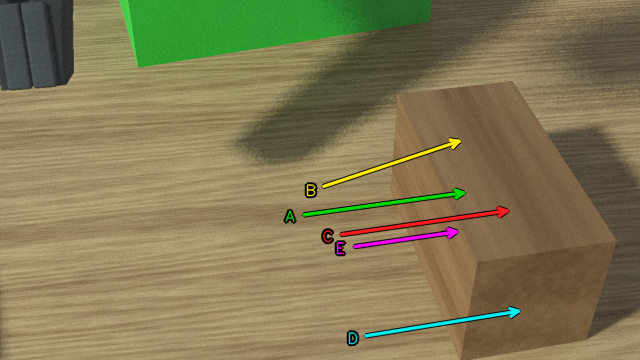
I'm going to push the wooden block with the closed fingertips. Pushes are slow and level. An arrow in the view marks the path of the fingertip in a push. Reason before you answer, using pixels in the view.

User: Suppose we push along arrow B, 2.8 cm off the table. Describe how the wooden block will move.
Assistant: Center of mass: [487, 212]
Path: [323, 186] to [458, 141]
Looking along the push, its line passes 2.5 cm left of the center of mass.
Pushing on the left turns it clockwise.
Answer: It slides, and turns clockwise by about 35° (seen from above).
